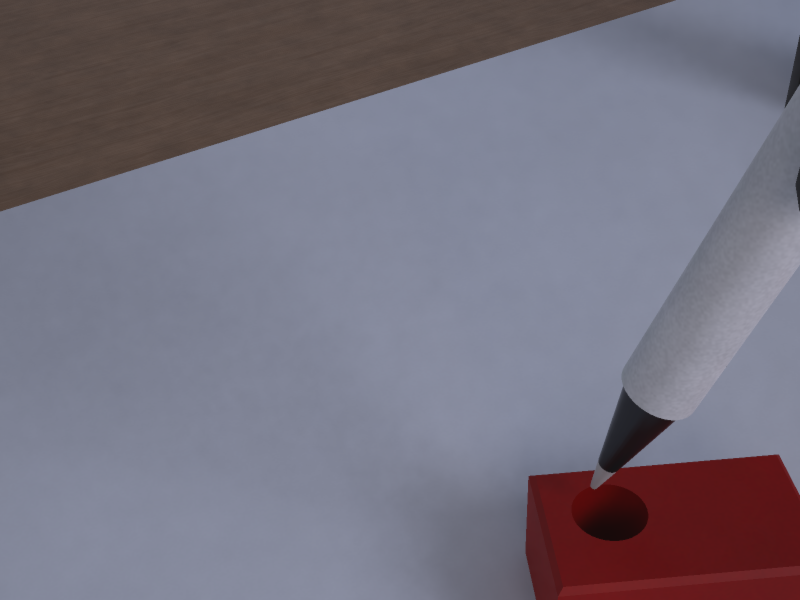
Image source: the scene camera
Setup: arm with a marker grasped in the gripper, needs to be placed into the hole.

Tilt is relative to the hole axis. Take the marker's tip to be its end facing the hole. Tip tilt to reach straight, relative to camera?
5° toward the camera.
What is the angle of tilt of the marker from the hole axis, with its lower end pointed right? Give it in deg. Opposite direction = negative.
-19
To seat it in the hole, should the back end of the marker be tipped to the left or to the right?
left
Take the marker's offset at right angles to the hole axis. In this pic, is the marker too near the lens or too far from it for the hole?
Too far
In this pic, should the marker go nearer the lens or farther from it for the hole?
Nearer
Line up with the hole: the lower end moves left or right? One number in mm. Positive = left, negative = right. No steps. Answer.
-3.7
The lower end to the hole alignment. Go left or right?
right
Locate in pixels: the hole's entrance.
x=609, y=511
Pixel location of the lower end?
x=593, y=486
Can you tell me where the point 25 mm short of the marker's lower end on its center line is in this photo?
x=644, y=410
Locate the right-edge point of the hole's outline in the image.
x=648, y=517
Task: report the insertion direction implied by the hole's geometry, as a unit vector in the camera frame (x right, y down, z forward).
[0.04, 0.81, 0.59]
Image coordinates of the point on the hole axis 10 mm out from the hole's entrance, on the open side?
x=613, y=476
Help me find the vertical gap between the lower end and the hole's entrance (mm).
4.1
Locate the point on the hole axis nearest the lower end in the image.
x=611, y=497
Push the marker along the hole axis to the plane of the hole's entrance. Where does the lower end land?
x=592, y=500
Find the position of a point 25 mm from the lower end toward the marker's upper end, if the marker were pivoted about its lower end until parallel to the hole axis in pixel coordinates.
x=602, y=393
